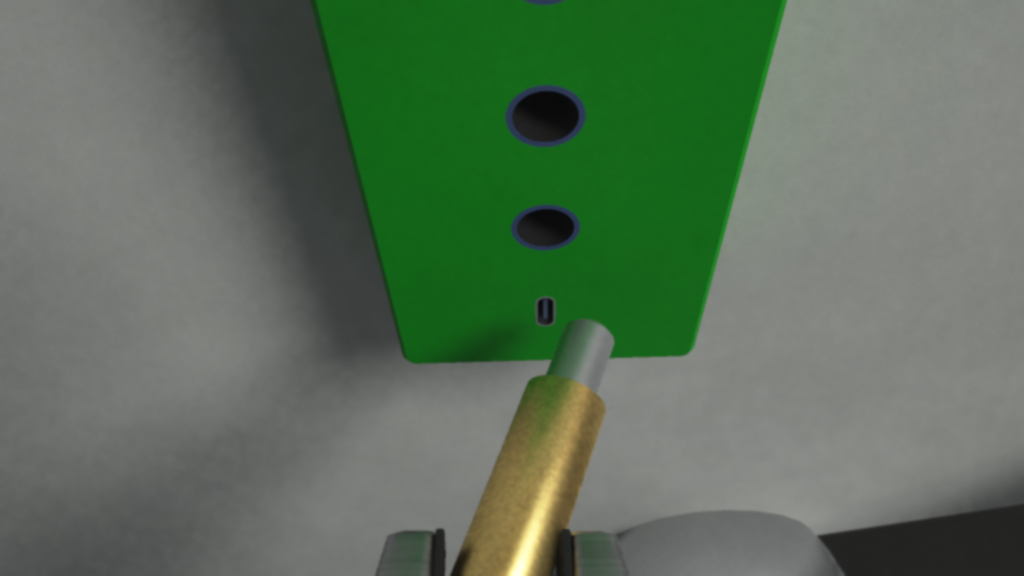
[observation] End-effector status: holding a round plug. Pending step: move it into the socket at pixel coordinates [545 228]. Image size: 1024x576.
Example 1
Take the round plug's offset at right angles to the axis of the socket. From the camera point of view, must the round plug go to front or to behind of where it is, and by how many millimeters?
To front, 14 mm
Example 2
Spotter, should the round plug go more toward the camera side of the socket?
Yes
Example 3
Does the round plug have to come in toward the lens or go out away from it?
in
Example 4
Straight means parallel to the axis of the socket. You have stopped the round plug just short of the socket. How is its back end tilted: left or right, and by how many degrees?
Left, 21°
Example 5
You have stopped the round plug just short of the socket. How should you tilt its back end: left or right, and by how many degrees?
Right, 21°
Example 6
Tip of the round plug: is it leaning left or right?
Right.
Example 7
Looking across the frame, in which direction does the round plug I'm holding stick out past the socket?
To the right.
